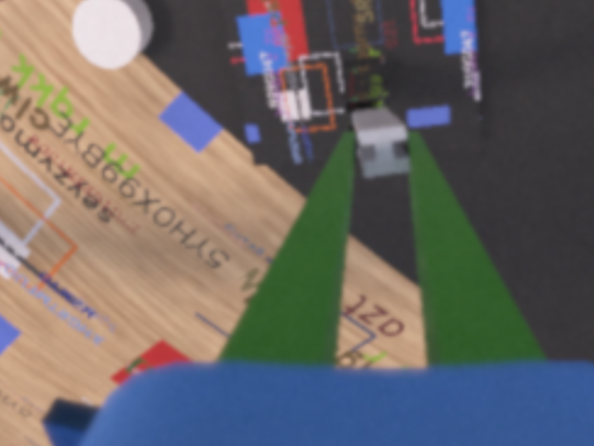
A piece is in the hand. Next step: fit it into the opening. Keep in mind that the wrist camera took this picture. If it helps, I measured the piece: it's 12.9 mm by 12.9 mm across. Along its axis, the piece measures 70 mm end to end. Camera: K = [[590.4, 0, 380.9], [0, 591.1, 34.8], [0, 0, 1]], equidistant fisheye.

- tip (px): (371, 126)
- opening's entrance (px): (363, 116)
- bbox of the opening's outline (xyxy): [345, 99, 381, 132]
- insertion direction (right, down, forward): [-0.01, -0.30, 0.95]
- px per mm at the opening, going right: 2.5
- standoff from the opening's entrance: 1.0 cm
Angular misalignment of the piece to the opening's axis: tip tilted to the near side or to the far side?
far side
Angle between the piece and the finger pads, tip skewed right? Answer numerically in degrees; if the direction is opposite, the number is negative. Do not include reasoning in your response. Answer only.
-4
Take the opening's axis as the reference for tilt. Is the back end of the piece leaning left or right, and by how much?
Right, 3°
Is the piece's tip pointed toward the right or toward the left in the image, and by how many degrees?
Toward the left, 3°
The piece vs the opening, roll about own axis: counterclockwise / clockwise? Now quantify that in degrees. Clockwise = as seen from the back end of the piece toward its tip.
0°
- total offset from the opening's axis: 0.3 cm
